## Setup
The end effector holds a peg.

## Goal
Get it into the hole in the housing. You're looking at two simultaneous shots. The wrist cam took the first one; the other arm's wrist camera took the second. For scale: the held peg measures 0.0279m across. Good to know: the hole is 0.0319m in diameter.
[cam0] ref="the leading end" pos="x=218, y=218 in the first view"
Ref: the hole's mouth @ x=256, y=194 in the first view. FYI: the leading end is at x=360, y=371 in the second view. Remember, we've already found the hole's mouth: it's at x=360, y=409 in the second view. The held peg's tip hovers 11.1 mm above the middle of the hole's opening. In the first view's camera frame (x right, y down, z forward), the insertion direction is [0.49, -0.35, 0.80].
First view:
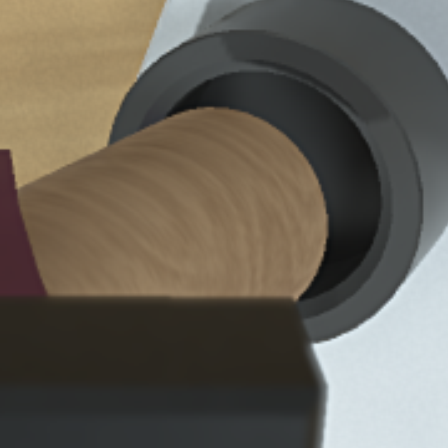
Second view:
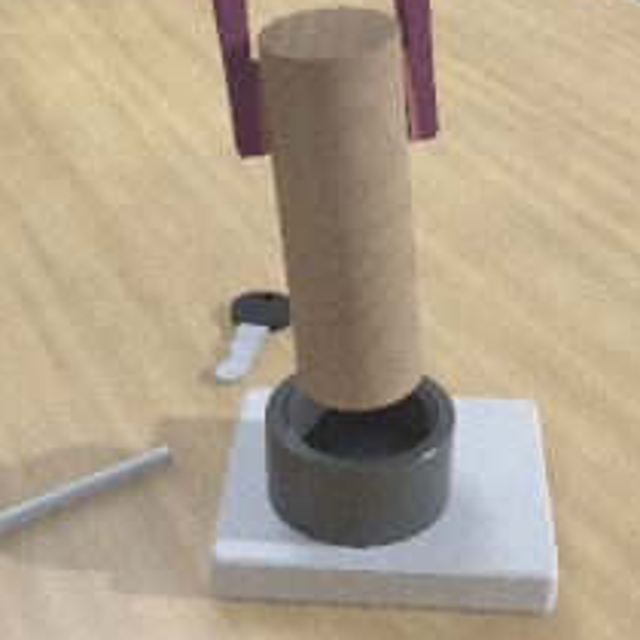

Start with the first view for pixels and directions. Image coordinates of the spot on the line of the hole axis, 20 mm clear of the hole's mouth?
x=196, y=247
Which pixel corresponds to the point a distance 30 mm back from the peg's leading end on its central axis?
x=119, y=281
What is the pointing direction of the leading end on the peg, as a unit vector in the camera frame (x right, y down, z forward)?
[0.48, -0.26, 0.84]
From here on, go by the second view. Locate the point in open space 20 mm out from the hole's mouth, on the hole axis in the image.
x=362, y=335
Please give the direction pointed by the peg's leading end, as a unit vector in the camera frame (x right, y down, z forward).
[0.08, 0.88, 0.47]
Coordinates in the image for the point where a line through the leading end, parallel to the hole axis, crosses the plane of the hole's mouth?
x=359, y=412
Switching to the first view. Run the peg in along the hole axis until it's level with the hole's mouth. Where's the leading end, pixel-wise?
x=250, y=190
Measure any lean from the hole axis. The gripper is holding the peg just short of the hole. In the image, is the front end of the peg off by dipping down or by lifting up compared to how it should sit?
down
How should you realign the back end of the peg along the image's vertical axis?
Tilt it down
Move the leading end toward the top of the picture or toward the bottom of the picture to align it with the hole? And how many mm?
0 mm
